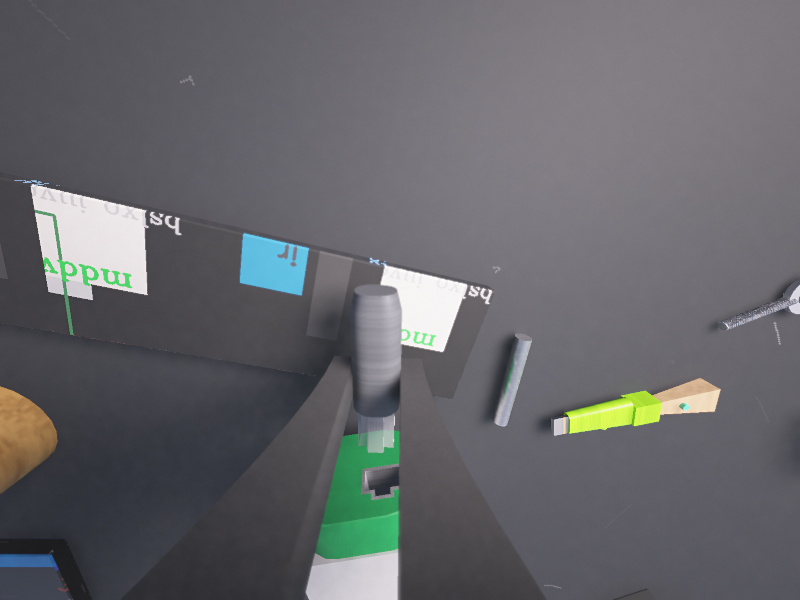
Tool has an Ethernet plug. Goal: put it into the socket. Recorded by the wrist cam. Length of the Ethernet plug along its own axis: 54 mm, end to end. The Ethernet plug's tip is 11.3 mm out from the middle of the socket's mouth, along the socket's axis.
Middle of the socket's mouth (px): (382, 478)
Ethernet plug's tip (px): (376, 439)
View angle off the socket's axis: 37 degrees
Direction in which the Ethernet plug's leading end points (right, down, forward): [-0.02, 0.94, 0.34]
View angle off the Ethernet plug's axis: 43 degrees
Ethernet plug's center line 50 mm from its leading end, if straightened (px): (349, 305)
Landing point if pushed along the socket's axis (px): (381, 462)
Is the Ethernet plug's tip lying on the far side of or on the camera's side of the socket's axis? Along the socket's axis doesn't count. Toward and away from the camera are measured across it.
Far side
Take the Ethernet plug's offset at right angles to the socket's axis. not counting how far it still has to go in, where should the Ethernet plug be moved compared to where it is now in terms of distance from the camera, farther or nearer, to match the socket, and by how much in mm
nearer, 6 mm
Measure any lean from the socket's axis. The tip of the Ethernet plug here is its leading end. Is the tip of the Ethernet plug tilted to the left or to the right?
The tip is tilted to the left.
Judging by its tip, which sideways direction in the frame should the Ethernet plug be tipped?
Right
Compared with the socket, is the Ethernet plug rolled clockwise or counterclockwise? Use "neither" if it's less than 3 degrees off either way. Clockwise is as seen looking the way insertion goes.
Clockwise
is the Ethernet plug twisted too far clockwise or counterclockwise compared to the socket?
clockwise
